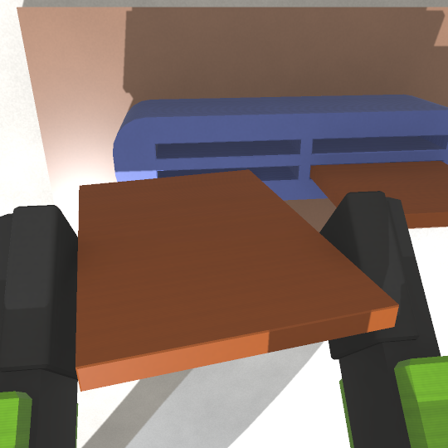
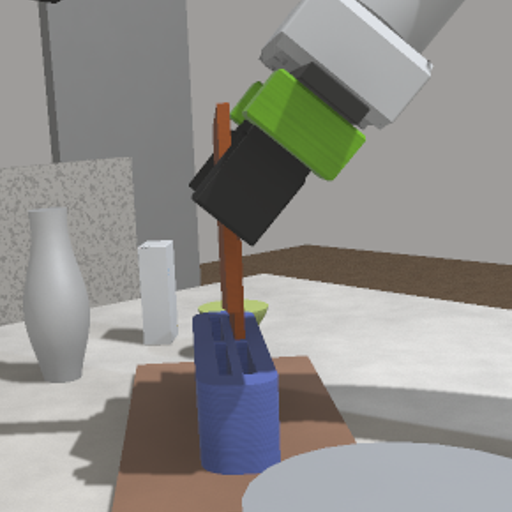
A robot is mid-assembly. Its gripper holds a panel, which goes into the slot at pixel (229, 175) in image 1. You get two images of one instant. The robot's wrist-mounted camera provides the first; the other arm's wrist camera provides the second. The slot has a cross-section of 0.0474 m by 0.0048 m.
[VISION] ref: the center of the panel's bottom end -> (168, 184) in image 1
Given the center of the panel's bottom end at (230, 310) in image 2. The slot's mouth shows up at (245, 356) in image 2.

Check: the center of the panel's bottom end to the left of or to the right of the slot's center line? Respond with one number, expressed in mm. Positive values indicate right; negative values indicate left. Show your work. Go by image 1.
Leading end at (168, 184), slot at (229, 175)
Gap along the axis ≈ 23.1 mm
Pushed straight in, it lands at (168, 159)
Its miss has a component of 56.5 px left
Scale that way ≈ 3.05 px/mm
Offset = 56.5 / 3.05 = 18.5 mm
Final answer: -18.5
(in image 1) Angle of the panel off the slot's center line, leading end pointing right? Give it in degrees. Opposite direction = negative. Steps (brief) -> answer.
Leading end at (168, 184)
50 mm back along its center line: (216, 274)
If it were straight, that would be at (166, 280)
The difference has a component of 48.8 px right
At about 5.69 px/mm, that's 48.8 / 5.69 = 8.6 mm
Its back end leans asin(8.6 / 50) = 10° that way, so its leading end points left
Final answer: -10
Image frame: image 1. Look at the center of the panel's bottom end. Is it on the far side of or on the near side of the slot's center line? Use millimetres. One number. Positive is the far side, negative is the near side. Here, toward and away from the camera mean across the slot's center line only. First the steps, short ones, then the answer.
Image 1: leading end at (168, 184), slot at (229, 175)
Image 2: leading end at (230, 310), slot at (245, 356)
Let g be the gap along the axis, d the offset away from image 1's camera, and s the offset to the right in image 1
s ≈ -18.5 mm
In image 1 it looks -3.8 mm out along the axis: 0.34 g + 0.92 d + 0.18 s = -3.8
In image 2 it looks 16.9 mm out along the axis: 0.96 g + 0.06 d + 0.26 s = 16.9
Solving: g = 23.2 mm, d = -9.1 mm
Final answer: -9.1
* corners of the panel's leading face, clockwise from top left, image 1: (79, 185), (248, 169), (248, 183), (81, 200)
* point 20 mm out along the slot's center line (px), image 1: (237, 197)
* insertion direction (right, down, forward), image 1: [-0.11, -0.45, 0.89]
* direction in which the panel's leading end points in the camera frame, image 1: [-0.28, -0.43, 0.86]
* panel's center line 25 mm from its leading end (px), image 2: (226, 241)
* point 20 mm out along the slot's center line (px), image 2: (243, 306)
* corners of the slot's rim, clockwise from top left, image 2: (235, 341), (246, 341), (257, 373), (243, 374)
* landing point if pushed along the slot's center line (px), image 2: (233, 371)
